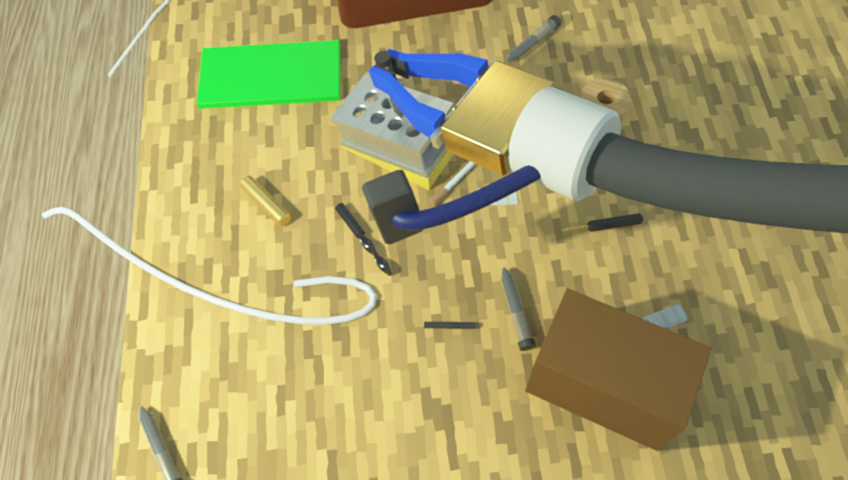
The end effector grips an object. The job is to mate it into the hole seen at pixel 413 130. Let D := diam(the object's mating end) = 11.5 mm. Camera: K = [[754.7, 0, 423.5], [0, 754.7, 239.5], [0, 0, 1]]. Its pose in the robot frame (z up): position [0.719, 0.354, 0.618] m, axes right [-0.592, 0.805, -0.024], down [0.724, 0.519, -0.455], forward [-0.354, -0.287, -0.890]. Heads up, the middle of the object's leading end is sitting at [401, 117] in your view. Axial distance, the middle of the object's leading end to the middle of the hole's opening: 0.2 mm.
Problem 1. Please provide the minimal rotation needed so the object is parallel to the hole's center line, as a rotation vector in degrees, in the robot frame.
[0, -1, 0]
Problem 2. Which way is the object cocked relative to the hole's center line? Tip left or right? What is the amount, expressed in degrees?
0°
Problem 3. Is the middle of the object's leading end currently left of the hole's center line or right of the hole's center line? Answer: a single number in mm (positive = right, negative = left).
-7.1
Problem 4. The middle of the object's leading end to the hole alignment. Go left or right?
right
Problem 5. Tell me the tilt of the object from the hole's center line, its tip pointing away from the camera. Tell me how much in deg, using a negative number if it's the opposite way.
0
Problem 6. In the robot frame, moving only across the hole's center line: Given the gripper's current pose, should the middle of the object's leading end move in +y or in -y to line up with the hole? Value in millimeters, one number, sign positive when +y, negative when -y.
19.5
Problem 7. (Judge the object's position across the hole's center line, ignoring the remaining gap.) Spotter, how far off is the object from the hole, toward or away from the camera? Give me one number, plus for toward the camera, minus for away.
-19.9 mm
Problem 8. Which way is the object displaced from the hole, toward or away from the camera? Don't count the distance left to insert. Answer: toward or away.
away
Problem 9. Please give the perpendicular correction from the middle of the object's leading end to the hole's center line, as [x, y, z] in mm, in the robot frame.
[7.4, 19.5, 3.4]
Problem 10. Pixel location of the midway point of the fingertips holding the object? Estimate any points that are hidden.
[381, 67]
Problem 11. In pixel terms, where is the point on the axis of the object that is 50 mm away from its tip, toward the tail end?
[389, 79]
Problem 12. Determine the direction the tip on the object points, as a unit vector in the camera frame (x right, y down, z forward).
[0.18, 0.52, 0.83]
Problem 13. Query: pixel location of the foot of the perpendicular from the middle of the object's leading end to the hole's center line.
[413, 130]
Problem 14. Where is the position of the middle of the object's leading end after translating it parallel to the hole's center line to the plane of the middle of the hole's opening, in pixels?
[401, 117]
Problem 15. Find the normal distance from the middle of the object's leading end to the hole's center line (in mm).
21.2 mm
